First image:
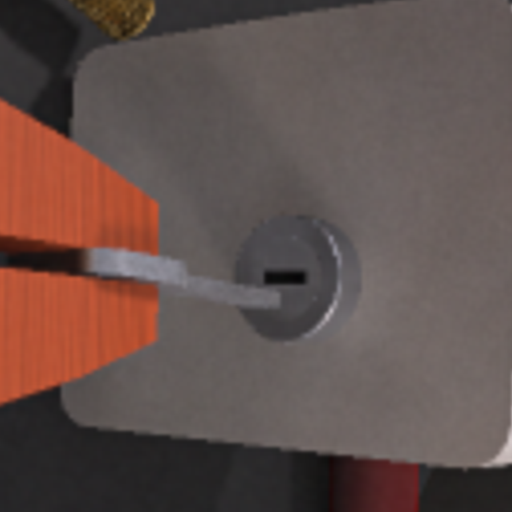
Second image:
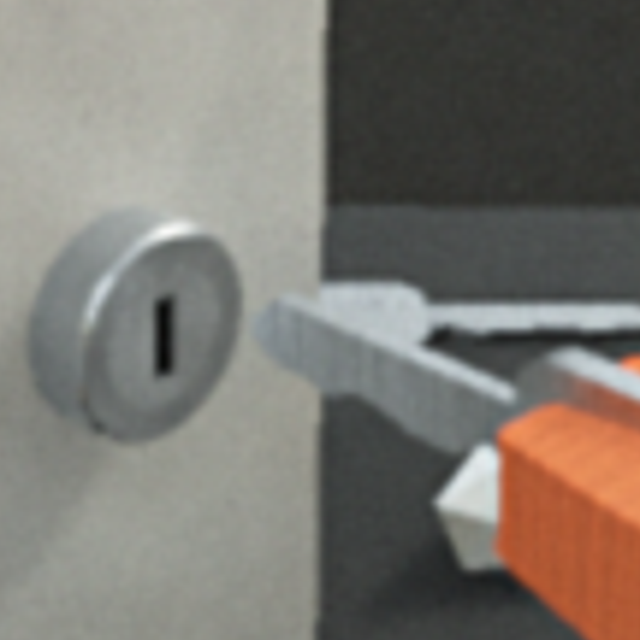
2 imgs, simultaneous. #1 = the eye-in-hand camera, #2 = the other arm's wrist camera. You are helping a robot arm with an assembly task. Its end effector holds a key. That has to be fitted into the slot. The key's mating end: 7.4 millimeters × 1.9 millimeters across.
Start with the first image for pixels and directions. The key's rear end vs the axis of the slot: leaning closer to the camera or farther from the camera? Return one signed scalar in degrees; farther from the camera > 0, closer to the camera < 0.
0

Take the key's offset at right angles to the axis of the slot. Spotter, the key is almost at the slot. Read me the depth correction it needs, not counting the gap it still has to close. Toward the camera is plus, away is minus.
-3.0 mm

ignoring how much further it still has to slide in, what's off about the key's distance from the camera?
it's too close

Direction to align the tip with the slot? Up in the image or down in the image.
up

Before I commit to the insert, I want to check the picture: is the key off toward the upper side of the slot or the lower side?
It's off toward the lower side in the picture.

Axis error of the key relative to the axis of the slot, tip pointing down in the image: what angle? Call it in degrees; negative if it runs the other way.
2
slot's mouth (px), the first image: (284, 277)
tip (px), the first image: (270, 301)
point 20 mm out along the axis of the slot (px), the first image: (210, 265)
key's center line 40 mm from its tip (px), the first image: (95, 271)
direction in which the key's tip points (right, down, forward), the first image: [0.71, 0.01, 0.71]
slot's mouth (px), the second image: (164, 337)
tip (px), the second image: (260, 322)
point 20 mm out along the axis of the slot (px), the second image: (329, 410)
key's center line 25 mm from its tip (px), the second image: (472, 417)
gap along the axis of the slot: 7.7 mm
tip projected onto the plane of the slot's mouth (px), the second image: (198, 296)
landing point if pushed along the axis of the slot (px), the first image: (297, 304)

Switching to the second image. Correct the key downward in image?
Yes

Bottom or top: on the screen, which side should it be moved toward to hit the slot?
bottom
